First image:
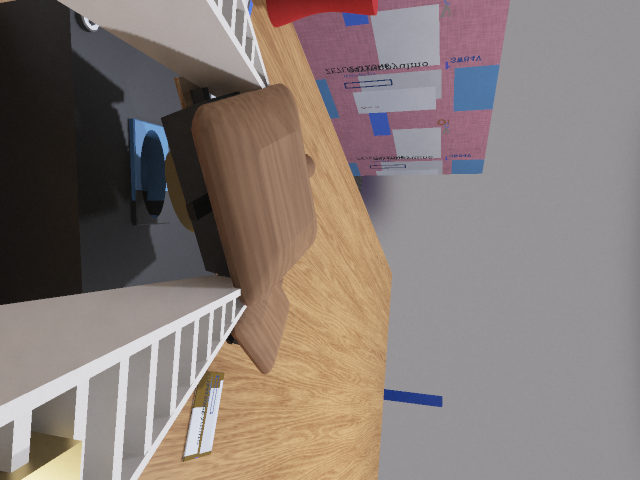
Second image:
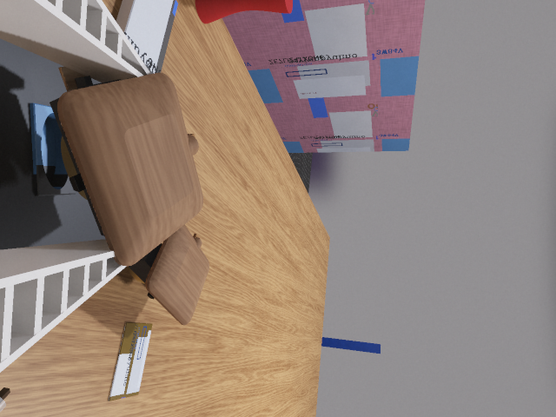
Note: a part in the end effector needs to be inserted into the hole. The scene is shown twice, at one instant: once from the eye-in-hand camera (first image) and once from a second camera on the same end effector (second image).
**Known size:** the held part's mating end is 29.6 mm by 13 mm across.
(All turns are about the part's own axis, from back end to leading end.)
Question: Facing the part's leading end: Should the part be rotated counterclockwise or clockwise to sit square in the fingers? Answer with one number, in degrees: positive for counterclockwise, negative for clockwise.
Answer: 26
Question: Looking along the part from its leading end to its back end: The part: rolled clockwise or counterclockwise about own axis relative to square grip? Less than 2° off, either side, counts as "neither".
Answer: Clockwise
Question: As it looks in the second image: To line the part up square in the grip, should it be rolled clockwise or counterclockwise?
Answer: Clockwise
